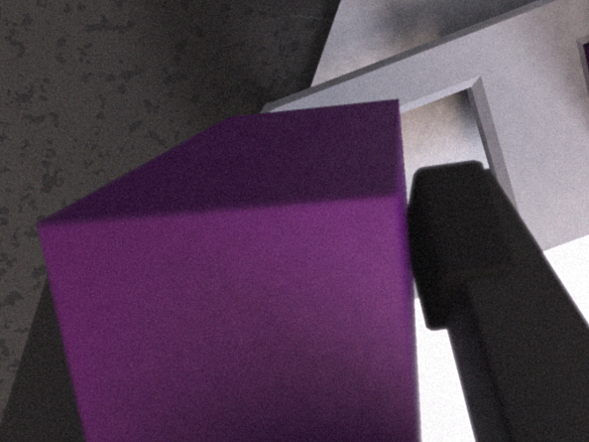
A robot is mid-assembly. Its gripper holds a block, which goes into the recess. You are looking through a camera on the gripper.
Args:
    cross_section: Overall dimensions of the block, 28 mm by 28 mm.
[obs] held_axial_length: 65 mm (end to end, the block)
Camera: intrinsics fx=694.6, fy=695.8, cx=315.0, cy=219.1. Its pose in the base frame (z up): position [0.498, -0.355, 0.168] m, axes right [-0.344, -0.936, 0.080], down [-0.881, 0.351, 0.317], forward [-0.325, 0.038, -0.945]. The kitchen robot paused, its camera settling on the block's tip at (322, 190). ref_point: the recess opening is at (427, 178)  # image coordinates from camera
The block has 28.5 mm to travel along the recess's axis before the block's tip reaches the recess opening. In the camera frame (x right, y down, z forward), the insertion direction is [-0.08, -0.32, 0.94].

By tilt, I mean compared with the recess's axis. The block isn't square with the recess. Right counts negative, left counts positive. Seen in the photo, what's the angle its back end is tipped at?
11.3°
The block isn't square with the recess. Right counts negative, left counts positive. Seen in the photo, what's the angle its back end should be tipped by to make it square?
-11.3°
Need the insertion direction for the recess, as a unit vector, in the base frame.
[0.00, 0.00, -1.00]
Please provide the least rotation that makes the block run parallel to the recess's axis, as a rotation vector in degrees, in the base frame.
[10, -6, 0]
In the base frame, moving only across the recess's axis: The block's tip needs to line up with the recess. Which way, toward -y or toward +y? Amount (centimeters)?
-y, 2.13 cm
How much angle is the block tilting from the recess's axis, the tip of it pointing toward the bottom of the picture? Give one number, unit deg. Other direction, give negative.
2.7
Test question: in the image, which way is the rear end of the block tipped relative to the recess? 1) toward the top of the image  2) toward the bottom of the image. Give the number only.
1
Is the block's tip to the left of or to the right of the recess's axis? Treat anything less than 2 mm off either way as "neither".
Left
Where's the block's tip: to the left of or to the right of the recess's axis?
Left
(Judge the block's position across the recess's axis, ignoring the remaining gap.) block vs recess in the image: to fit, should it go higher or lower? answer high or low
low
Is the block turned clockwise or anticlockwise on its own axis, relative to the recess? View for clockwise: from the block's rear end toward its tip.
Clockwise
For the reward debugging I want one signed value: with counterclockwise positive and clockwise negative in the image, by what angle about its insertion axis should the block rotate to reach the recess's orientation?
13.4°
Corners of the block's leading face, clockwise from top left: (229, 116), (398, 98), (412, 263), (253, 274)
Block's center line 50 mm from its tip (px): (269, 306)
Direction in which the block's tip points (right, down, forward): [0.12, -0.27, 0.96]
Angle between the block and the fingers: 46.6°
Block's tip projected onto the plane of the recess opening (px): (310, 152)
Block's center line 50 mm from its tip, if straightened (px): (367, 329)
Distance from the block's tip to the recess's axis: 2.57 cm
